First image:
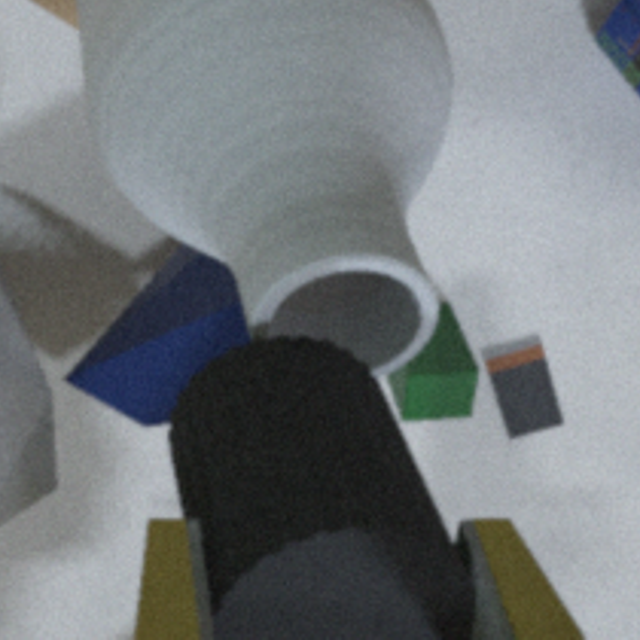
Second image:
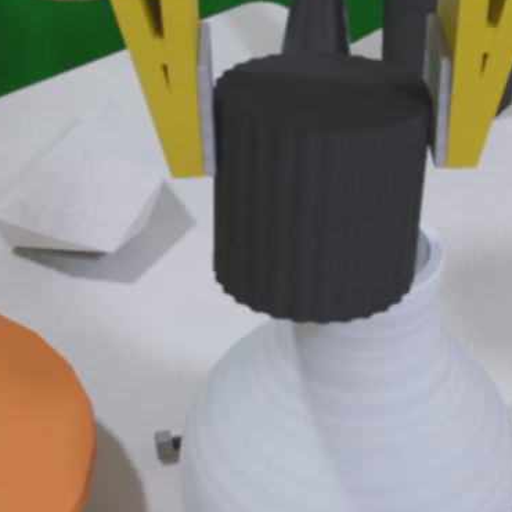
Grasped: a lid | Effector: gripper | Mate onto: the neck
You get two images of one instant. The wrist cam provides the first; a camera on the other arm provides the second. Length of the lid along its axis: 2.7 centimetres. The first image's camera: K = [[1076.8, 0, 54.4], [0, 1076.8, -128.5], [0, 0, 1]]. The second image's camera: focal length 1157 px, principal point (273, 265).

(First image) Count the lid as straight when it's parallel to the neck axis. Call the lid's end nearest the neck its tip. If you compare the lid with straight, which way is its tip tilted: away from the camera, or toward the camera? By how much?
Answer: Away from the camera, 9 degrees
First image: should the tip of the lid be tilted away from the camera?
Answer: no
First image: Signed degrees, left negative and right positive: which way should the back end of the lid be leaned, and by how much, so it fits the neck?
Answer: -4°
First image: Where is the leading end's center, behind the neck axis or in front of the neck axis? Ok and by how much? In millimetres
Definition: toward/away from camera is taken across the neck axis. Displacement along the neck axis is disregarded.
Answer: 8.7 mm behind
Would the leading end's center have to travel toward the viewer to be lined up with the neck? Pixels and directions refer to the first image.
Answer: Yes
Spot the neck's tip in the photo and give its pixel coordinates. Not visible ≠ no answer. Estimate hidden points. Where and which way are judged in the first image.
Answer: (345, 325)
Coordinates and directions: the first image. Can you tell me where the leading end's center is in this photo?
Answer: (277, 425)
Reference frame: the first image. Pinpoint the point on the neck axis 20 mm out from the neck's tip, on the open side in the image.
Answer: (396, 477)
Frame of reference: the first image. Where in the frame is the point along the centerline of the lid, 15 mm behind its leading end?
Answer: (311, 530)
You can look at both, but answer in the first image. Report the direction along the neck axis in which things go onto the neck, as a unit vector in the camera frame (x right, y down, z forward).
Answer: [-0.04, -0.45, 0.89]
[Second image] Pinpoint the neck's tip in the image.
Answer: (365, 245)
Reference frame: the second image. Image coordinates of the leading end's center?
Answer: (313, 269)
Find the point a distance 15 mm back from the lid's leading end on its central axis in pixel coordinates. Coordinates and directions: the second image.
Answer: (318, 172)
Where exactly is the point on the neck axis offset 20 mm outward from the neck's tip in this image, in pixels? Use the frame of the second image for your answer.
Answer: (374, 133)
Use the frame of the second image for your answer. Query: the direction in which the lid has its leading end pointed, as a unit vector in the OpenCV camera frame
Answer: [-0.03, 0.86, 0.50]
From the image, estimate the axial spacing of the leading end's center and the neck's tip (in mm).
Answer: 5.1
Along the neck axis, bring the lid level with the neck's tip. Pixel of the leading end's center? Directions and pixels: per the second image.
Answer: (312, 297)
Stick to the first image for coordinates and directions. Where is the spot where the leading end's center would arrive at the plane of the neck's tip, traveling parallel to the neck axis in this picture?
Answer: (268, 390)
